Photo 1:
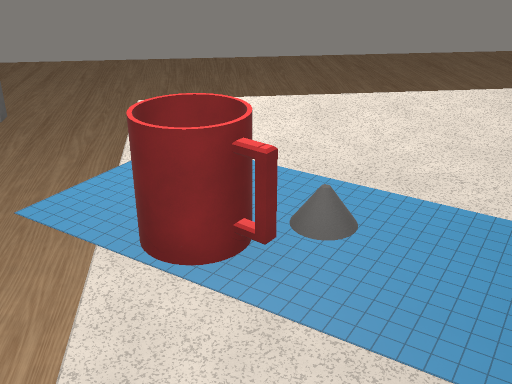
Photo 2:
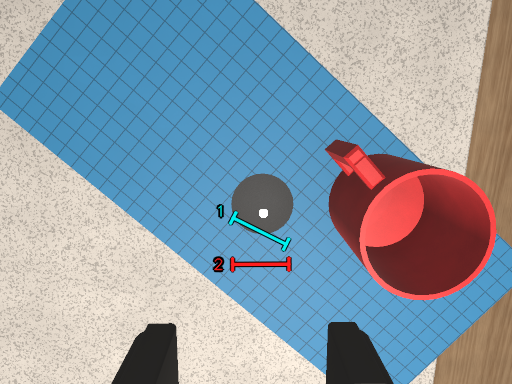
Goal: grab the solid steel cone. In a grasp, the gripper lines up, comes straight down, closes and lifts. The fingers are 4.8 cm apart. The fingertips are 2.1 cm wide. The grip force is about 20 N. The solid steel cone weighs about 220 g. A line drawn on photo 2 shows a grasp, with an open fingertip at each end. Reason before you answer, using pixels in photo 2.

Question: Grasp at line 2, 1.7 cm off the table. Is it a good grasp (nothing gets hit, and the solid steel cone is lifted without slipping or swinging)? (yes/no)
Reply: Open fingertips: (232, 264) and (288, 264)
Way in: clear.
Between the pads: nothing. They close 2.3 cm to the side of it.
Answer: no
